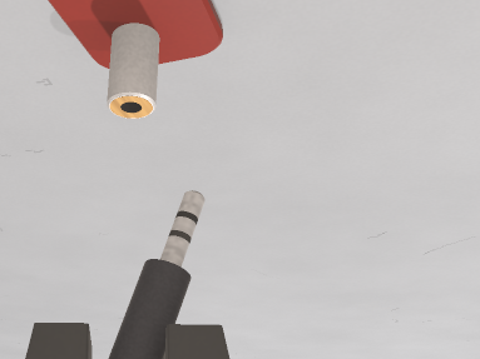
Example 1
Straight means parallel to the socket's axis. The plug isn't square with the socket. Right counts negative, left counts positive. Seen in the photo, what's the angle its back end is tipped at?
16°
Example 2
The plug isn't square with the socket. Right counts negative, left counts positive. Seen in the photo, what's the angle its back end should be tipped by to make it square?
-16°
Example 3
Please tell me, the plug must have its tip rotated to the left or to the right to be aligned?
To the left.
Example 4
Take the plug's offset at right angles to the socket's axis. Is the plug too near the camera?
Yes
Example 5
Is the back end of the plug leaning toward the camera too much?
Yes
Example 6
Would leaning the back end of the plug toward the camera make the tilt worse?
Yes
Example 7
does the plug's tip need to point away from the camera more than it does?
no
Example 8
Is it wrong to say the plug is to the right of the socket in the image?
No
